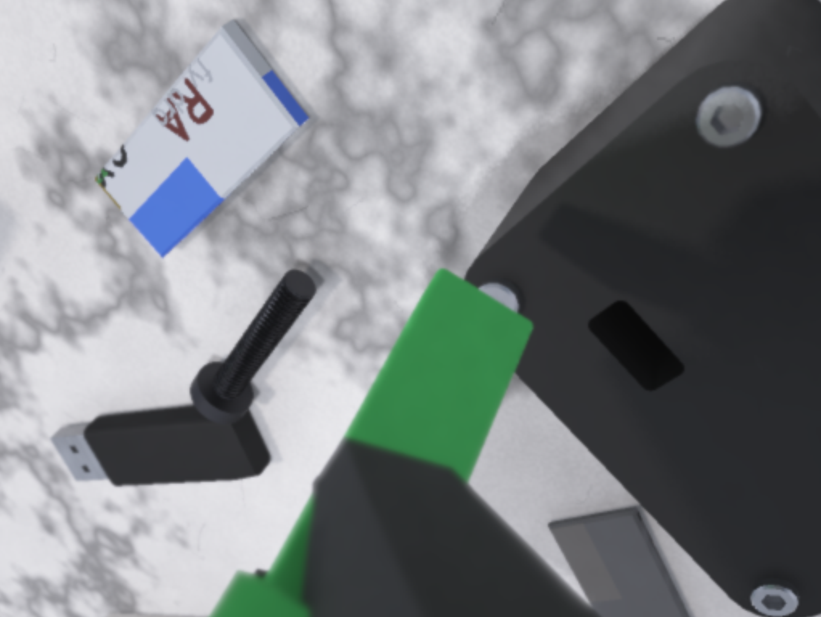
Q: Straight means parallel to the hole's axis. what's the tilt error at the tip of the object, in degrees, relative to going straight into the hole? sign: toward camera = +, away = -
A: +4°
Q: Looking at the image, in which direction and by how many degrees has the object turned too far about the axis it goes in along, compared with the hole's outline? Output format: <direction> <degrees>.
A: counterclockwise 14
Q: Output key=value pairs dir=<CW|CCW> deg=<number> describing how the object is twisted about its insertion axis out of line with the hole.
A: dir=CCW deg=14
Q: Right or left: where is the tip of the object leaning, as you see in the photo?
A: left
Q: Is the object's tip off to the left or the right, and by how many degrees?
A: The left, 4°
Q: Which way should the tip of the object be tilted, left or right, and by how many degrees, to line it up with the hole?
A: Right, 4 degrees
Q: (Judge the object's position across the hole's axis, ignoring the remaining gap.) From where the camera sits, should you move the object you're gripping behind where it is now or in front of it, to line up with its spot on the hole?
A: Behind
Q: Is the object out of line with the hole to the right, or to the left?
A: left
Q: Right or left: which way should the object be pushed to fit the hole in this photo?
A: It should be pushed to the right.
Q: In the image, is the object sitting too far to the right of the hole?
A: No
